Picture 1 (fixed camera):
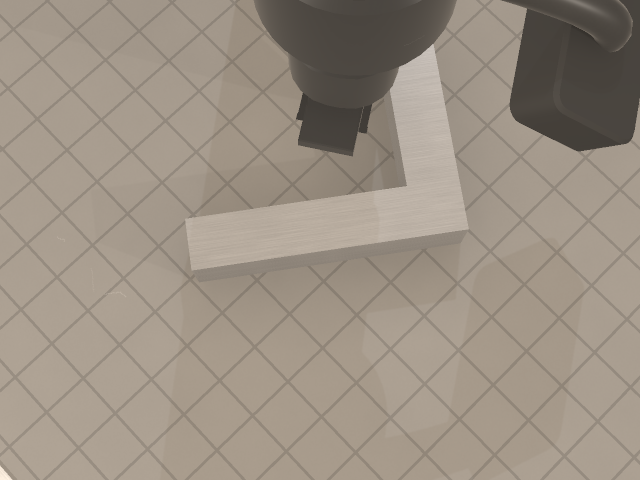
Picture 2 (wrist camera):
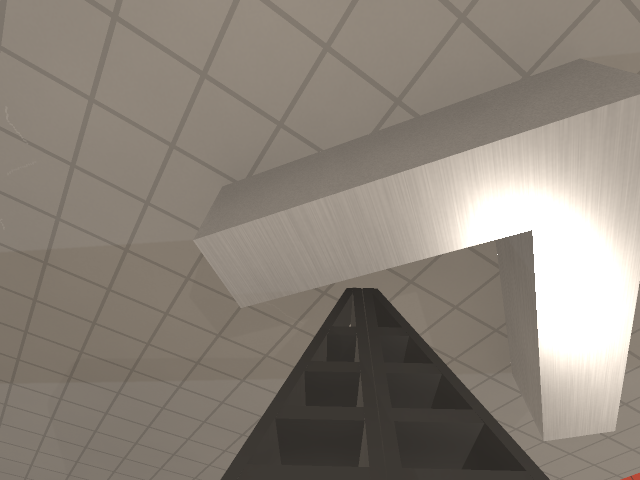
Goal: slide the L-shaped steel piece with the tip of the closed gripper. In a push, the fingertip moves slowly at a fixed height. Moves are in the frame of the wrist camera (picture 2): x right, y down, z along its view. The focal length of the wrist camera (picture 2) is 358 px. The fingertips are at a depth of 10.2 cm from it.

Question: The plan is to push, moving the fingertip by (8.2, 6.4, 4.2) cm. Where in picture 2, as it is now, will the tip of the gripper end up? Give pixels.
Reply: (552, 442)

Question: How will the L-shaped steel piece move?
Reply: It slides along with almost no turn.

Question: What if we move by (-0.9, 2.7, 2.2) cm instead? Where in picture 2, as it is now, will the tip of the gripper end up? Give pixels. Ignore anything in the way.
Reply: (327, 370)

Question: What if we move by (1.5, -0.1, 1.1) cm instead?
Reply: (403, 294)

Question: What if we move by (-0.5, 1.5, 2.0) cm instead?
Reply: (340, 336)
